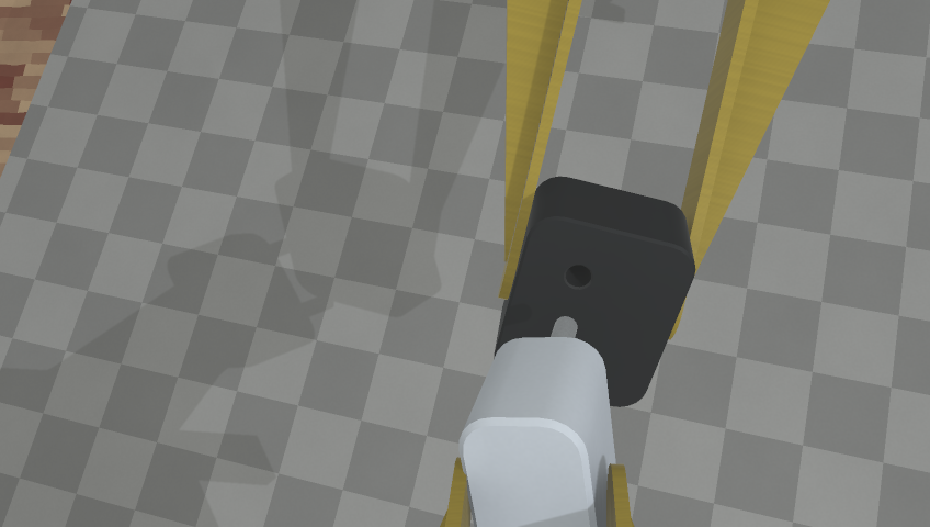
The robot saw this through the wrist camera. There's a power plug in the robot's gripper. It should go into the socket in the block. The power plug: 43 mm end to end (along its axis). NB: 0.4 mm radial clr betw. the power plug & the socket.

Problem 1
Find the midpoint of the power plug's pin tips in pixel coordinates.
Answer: [571, 367]
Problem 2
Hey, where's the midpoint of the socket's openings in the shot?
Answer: [565, 314]
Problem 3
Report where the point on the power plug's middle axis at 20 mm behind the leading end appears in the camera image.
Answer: [555, 427]
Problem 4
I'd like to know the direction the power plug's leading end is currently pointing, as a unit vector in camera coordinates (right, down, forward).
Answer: [0.26, -0.42, 0.87]
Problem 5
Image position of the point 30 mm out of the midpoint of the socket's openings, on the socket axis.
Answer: [560, 409]
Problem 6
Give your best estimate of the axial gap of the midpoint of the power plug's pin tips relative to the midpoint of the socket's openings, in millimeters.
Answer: 11.5
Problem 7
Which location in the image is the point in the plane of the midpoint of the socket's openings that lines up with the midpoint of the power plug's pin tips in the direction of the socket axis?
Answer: [573, 333]
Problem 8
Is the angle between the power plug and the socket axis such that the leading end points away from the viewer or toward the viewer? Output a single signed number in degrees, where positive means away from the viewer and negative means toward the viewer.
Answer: 5
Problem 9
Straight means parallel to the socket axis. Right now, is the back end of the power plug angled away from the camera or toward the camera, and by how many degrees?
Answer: Toward the camera, 5 degrees
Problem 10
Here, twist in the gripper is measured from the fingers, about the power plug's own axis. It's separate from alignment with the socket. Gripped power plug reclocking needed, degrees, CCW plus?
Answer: -8°
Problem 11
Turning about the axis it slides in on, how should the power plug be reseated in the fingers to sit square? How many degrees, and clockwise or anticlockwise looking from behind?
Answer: 8 degrees clockwise
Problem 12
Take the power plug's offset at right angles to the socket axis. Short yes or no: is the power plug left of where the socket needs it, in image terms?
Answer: No
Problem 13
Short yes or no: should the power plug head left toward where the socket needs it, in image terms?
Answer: Yes
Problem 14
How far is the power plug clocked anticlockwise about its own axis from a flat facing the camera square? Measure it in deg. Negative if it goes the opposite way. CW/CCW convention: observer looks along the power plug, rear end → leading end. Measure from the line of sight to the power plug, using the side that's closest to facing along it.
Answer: 19
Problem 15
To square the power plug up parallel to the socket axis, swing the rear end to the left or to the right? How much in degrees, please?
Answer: 7 degrees right
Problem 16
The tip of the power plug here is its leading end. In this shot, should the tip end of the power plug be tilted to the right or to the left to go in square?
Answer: It should be tilted to the left.
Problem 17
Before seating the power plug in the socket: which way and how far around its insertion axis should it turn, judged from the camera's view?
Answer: clockwise 22°
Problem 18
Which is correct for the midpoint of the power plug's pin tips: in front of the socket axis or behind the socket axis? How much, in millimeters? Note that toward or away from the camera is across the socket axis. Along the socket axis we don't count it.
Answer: 4.6 mm behind
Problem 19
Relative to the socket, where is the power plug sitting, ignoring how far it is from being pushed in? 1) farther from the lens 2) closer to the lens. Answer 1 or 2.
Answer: 1
